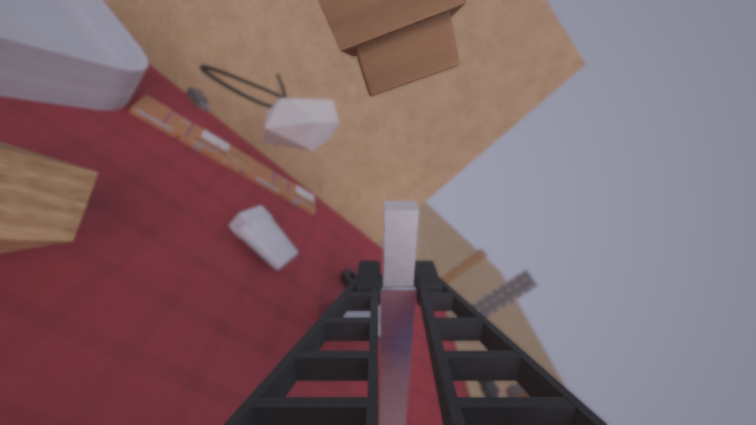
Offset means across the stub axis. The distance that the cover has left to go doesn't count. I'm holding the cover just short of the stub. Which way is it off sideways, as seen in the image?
Right.

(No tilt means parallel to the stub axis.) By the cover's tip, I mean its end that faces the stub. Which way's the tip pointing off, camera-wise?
Toward the camera.

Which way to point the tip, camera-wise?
Away from the camera.

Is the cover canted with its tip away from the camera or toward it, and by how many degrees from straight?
Tip toward the camera, 3°

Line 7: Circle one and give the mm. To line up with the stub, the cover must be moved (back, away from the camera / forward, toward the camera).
Back, away from the camera, 10 mm

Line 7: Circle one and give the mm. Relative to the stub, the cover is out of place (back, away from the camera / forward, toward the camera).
Forward, toward the camera, 10 mm

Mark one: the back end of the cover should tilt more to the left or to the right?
right

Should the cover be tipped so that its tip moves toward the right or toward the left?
Its tip should move toward the left.

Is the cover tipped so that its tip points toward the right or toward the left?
Its tip points toward the right.
